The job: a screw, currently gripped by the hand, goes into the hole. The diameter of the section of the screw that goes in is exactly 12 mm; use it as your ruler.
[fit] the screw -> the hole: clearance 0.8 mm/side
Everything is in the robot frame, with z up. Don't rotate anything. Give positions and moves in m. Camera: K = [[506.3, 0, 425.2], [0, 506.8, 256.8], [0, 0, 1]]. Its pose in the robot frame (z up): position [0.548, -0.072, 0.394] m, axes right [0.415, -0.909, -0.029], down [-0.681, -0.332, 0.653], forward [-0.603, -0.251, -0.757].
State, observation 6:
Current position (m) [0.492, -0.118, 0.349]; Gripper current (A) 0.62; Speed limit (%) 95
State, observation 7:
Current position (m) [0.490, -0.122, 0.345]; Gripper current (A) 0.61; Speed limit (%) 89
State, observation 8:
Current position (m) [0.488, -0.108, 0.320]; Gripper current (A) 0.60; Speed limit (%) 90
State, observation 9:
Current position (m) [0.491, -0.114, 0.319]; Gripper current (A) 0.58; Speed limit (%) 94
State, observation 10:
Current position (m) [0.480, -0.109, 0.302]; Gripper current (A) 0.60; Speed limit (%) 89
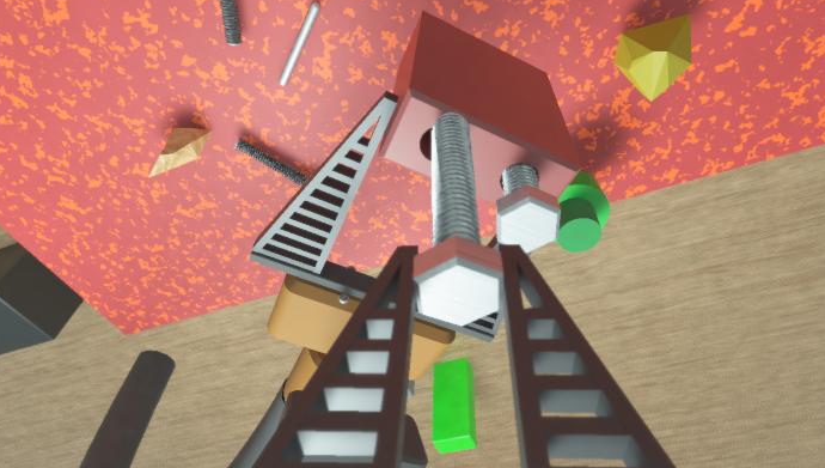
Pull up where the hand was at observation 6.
[0.492, -0.118, 0.349]

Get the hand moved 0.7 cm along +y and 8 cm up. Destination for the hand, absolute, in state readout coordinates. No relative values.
[0.480, -0.102, 0.382]

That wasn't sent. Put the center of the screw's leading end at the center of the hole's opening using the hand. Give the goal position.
[0.472, -0.109, 0.300]
